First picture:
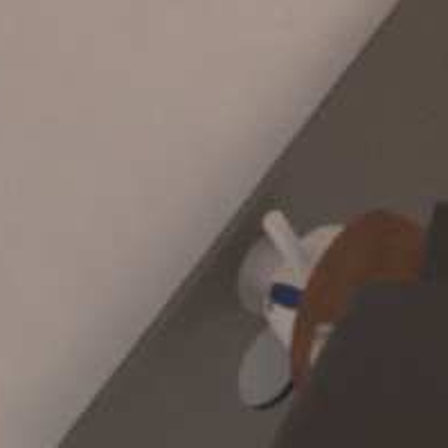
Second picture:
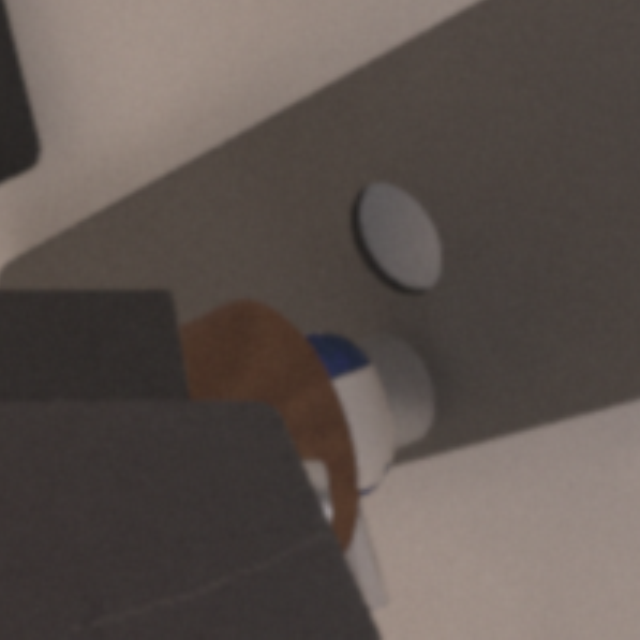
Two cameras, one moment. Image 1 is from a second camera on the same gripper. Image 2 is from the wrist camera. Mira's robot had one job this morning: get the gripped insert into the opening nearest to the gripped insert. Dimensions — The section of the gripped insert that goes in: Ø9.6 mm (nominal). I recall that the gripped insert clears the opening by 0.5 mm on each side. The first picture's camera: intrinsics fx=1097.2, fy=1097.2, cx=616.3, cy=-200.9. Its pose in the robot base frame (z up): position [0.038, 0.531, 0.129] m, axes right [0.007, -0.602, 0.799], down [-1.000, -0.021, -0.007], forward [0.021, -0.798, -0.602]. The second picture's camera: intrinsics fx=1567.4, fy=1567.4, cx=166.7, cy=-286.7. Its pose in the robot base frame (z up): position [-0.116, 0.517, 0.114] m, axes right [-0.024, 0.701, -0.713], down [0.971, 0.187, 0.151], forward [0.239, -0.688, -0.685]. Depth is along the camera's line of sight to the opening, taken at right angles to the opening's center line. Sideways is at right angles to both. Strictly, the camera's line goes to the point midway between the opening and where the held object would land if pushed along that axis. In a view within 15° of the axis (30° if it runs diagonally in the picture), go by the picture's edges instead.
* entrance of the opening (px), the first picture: (274, 365)
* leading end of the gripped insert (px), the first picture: (264, 270)
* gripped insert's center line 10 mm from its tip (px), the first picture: (323, 292)
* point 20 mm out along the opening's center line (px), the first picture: (375, 416)
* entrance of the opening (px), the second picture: (394, 239)
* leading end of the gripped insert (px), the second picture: (399, 385)
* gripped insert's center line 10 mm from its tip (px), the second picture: (318, 416)
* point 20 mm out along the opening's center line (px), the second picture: (249, 329)
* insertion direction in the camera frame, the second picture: [0.71, -0.15, 0.68]
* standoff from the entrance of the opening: 1 mm
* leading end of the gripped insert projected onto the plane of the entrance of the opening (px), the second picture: (407, 379)
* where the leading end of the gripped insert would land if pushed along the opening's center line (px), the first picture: (258, 267)

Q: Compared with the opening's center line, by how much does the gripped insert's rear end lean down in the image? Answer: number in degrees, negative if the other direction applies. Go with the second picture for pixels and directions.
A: -10

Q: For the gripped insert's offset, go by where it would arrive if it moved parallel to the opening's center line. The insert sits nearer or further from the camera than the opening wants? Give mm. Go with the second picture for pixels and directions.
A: Further, 9 mm.

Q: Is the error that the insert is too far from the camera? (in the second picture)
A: Yes

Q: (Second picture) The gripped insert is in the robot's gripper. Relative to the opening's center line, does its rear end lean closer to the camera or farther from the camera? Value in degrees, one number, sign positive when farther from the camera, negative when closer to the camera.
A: 2

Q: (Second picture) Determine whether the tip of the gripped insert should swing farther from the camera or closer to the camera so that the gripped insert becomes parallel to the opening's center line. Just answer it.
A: farther

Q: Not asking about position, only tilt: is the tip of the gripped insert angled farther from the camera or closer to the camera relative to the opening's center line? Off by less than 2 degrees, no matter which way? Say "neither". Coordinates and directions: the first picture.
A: closer

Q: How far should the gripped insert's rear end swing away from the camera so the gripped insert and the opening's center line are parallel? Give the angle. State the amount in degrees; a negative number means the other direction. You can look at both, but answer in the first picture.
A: -11
